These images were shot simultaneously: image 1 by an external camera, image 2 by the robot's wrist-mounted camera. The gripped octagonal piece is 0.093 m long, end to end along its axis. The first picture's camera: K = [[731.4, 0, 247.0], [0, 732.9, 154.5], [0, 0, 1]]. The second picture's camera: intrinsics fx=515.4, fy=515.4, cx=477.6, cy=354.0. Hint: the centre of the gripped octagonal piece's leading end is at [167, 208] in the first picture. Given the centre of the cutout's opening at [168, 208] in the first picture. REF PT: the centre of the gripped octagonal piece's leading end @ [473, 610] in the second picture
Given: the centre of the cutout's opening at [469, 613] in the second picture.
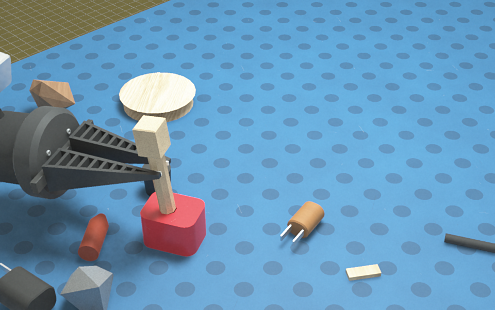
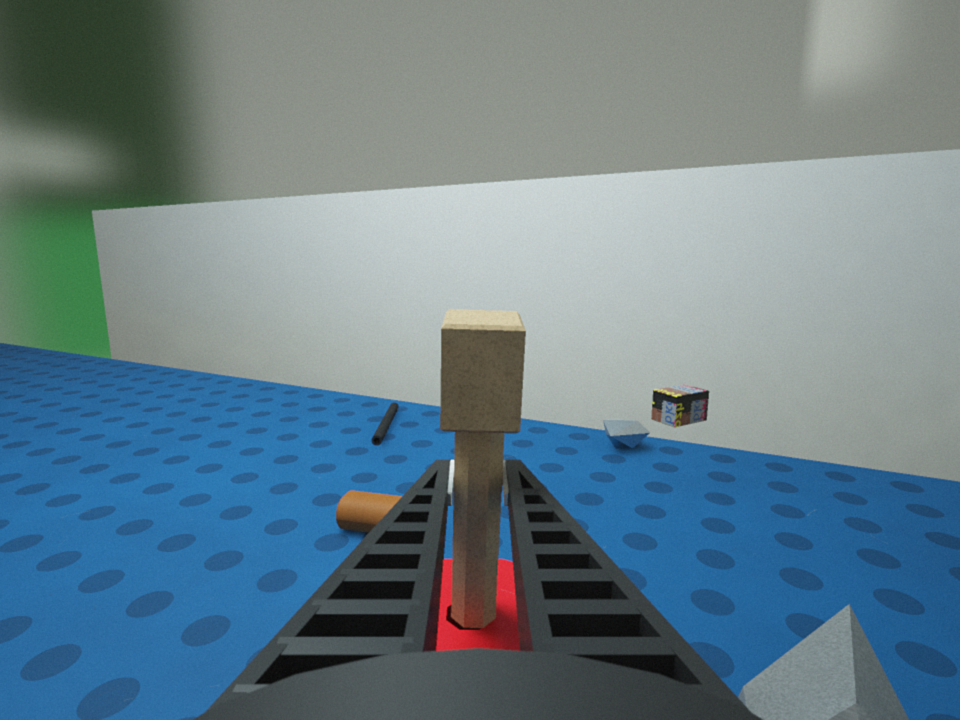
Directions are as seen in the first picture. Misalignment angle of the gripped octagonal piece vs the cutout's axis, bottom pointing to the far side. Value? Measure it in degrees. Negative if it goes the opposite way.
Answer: -1
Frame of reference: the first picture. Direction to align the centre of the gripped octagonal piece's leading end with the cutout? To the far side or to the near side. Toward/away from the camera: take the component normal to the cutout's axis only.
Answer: Far side
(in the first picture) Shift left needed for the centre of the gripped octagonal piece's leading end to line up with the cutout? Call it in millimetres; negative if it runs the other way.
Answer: -0.4
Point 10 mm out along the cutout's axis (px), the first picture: [167, 200]
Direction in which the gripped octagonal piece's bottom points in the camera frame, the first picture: [0.10, 0.80, 0.60]
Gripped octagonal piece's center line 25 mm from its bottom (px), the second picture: [475, 541]
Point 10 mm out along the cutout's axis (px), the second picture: [469, 584]
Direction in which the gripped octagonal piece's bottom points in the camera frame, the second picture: [-0.03, 0.96, 0.27]
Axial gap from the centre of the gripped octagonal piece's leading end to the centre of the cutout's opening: 0.9 mm
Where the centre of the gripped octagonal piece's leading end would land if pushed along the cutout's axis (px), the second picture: [473, 613]
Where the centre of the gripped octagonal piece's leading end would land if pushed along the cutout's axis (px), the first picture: [167, 209]
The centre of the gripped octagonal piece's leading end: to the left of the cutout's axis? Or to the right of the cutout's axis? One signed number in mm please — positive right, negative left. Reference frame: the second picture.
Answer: 1.2
